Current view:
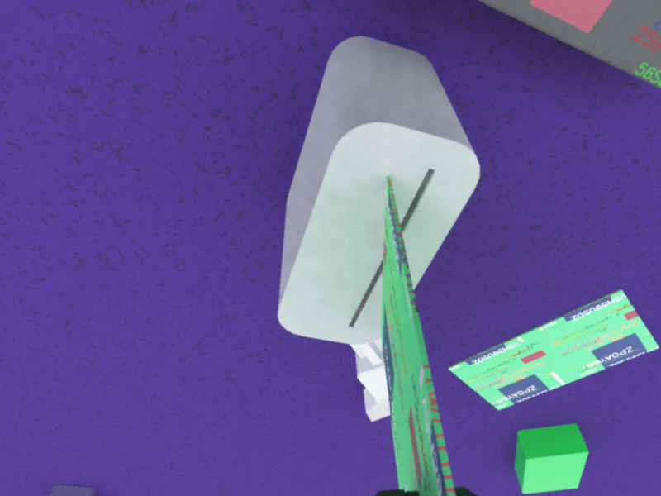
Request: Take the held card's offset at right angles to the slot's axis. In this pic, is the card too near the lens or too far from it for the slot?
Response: Too far
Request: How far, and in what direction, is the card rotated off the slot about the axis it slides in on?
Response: 20 degrees counterclockwise
